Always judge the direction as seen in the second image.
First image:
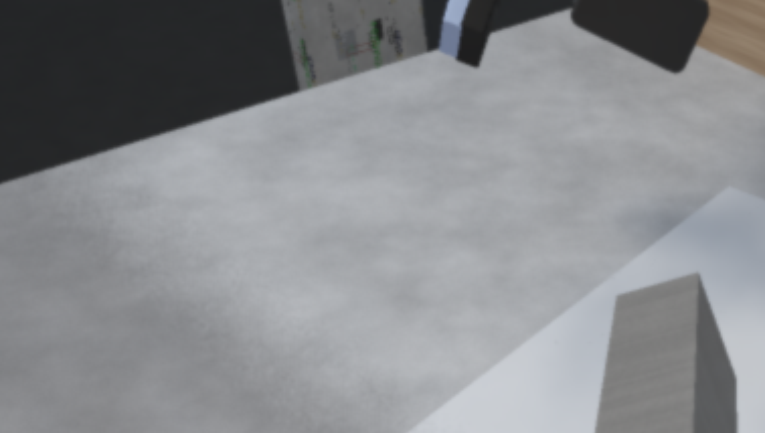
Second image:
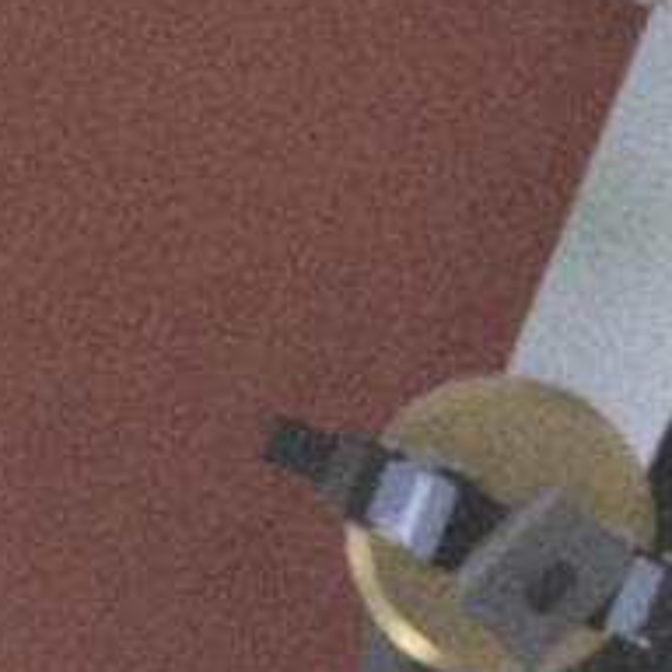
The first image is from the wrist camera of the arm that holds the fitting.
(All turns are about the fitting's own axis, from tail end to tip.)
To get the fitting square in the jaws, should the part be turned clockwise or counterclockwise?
Counterclockwise
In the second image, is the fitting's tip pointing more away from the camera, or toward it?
Toward
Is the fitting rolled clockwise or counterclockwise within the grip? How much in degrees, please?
22° clockwise
